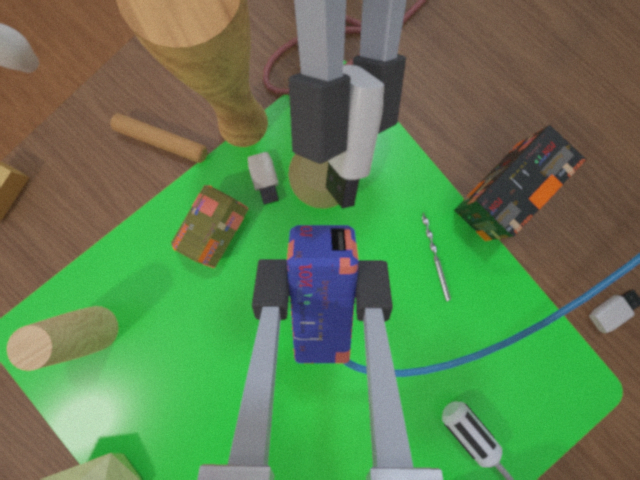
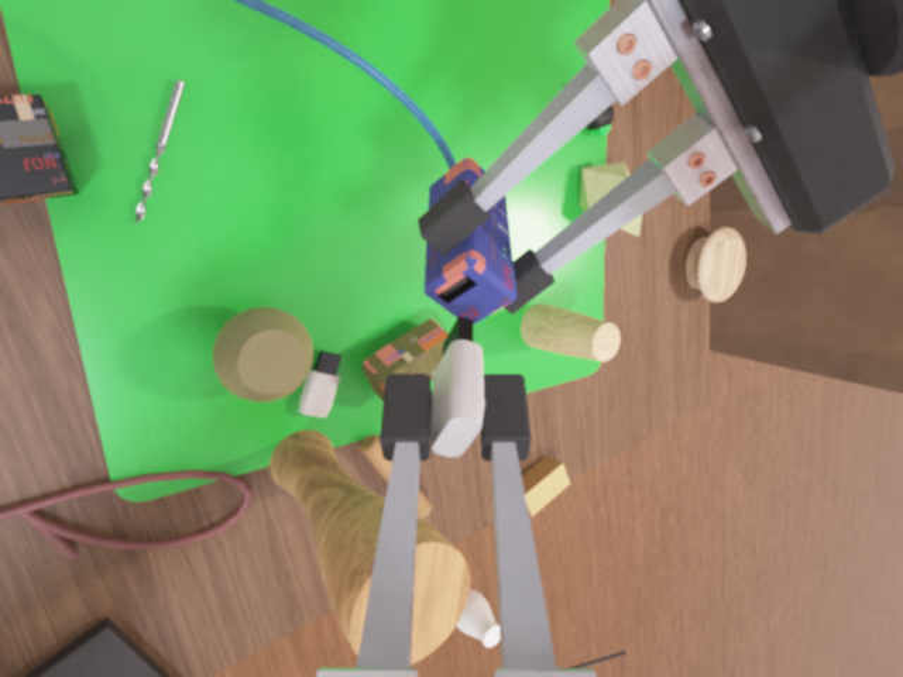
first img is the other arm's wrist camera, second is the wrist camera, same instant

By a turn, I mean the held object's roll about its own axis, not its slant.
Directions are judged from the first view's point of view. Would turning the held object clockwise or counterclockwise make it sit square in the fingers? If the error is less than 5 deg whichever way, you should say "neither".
counterclockwise
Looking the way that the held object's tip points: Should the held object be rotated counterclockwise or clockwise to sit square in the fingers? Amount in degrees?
counterclockwise, 23 deg
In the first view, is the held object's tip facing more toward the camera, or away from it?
away
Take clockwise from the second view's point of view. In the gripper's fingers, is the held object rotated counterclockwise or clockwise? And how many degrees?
clockwise, 23 deg
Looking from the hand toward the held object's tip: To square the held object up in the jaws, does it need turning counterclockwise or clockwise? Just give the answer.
counterclockwise
